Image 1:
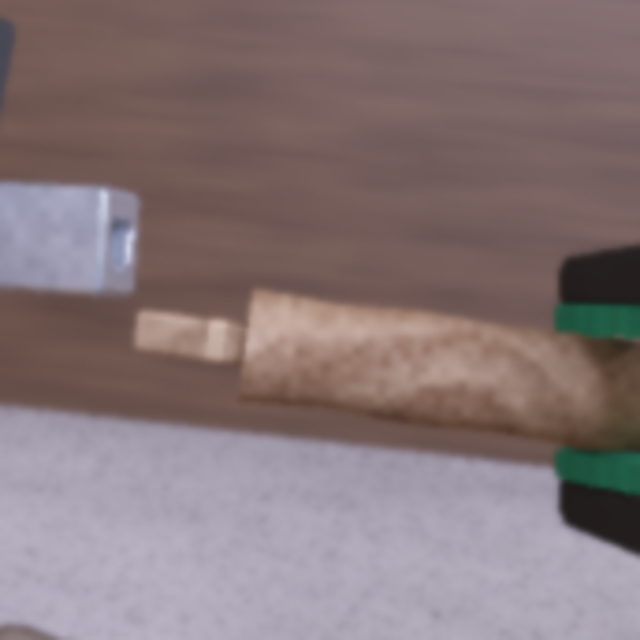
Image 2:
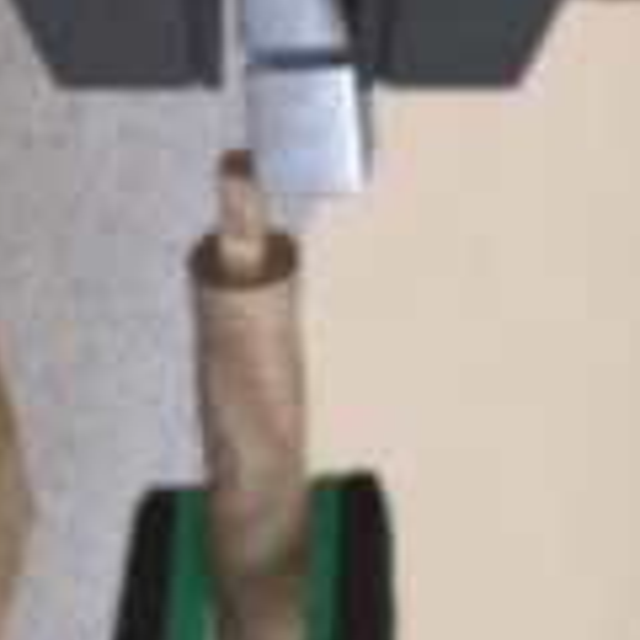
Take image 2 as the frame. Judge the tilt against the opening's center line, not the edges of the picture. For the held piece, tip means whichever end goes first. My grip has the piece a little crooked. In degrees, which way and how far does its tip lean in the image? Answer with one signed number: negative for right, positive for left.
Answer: -2.5°

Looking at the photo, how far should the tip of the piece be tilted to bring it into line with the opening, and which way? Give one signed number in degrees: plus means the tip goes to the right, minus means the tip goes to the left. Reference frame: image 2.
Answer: -2.5°

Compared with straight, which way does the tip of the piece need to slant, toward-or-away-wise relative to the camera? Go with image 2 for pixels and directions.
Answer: Away from the camera

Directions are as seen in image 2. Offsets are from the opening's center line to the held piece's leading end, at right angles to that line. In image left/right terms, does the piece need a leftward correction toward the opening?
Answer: No

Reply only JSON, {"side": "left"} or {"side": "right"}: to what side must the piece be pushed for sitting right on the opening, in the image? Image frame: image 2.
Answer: {"side": "right"}

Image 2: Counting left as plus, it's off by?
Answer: 4.7 mm

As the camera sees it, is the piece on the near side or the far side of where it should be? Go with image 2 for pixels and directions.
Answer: the far side

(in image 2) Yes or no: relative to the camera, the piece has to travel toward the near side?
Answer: Yes
